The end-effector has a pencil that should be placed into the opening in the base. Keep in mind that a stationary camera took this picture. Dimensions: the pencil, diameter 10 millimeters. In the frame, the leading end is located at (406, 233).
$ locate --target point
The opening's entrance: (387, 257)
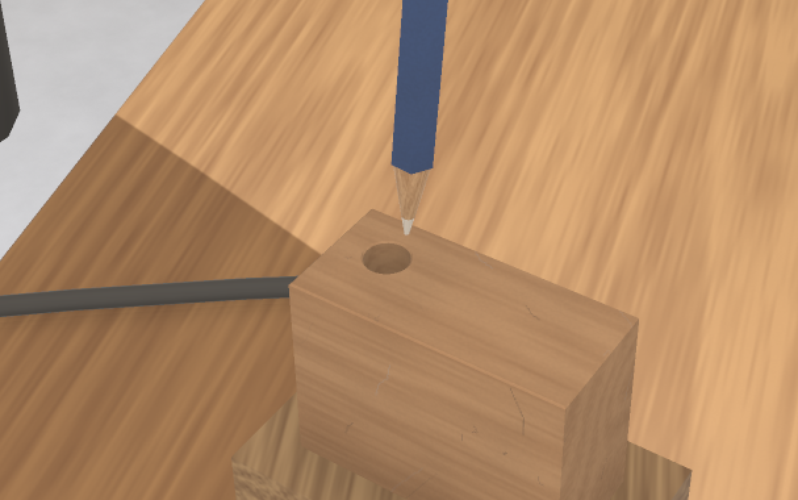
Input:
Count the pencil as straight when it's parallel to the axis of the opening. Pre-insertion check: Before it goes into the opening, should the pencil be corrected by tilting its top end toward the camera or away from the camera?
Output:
Its top end should be tilted 4° away from the camera.

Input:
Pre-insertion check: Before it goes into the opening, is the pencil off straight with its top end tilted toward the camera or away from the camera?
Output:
Its top end is tilted 4° toward the camera.

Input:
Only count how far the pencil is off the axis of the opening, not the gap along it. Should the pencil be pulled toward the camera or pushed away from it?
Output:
pulled

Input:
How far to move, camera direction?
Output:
4 mm toward the camera.

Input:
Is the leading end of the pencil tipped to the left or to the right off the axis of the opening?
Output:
left

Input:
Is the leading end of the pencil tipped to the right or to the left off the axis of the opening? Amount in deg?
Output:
left, 4°
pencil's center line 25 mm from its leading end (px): (413, 145)
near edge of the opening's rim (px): (387, 272)
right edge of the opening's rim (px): (411, 256)
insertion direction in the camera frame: [0.02, 0.80, 0.60]
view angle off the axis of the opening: 50°
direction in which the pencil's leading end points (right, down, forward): [-0.06, 0.76, 0.65]
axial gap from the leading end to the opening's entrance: 3 mm
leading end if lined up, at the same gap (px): (386, 246)
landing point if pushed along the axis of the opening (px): (406, 243)
